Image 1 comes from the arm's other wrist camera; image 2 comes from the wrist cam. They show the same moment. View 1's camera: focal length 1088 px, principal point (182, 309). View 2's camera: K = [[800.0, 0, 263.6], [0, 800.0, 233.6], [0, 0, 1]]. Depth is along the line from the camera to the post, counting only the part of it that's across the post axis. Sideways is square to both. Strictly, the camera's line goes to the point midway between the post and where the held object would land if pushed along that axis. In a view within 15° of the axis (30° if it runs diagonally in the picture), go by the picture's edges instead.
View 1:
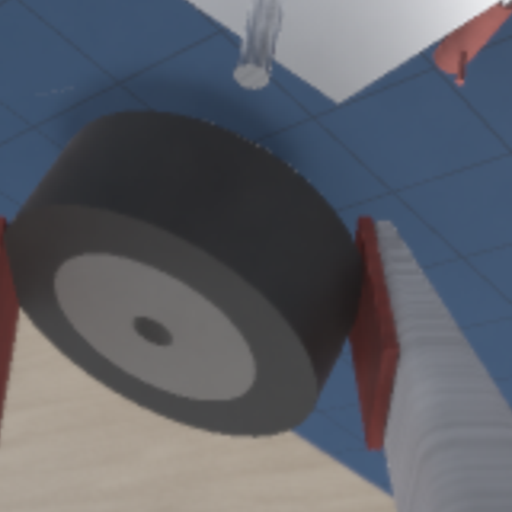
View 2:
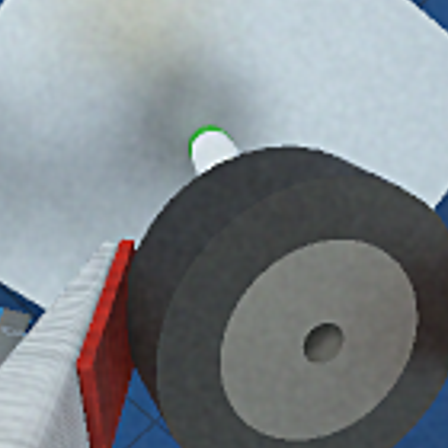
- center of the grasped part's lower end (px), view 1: (210, 234)
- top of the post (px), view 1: (251, 76)
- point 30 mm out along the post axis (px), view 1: (211, 254)
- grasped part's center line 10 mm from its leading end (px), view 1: (175, 294)
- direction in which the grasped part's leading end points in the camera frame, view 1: [0.44, -0.75, 0.49]
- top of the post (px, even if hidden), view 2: (242, 208)
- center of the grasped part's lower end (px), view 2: (270, 292)
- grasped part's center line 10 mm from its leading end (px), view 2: (302, 323)
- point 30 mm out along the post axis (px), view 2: (270, 259)
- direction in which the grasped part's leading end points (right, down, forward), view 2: [-0.39, -0.32, 0.86]
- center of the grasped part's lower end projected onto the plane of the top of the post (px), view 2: (243, 234)
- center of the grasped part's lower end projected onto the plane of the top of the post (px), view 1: (252, 53)
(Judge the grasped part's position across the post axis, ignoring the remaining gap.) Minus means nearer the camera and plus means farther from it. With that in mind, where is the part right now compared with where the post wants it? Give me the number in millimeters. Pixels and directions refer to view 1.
-5 mm
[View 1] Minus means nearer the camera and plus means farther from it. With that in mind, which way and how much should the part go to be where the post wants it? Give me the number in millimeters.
+5 mm
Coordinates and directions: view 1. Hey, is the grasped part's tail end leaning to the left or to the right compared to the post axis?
left
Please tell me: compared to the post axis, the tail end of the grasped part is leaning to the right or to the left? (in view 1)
left
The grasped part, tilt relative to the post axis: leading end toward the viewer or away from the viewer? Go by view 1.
away
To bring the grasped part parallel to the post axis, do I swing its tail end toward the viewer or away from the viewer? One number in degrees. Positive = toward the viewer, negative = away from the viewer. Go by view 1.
-3
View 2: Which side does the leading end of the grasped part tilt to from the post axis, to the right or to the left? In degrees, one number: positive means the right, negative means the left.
-11
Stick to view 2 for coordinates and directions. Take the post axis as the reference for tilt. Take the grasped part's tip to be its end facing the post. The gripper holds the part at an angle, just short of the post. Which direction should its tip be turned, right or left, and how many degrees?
Right, 11 degrees
